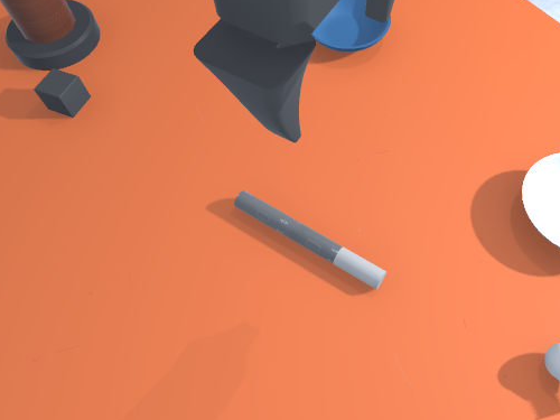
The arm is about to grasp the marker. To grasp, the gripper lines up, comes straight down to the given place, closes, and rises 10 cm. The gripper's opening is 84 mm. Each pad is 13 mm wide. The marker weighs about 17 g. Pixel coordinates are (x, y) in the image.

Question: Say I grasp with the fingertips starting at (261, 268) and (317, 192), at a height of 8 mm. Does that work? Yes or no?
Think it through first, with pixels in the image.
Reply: Way in: clear.
The fingers overlap it by 8 mm from their tips.
Width at the pads: 15 mm
Once gripped, the pads press on it head-on.
Weight: about 17 g
Center of mass: (308, 238), 17 mm horizontally from the middle of where it's gripped
The pads can hold that.
Answer: Yes
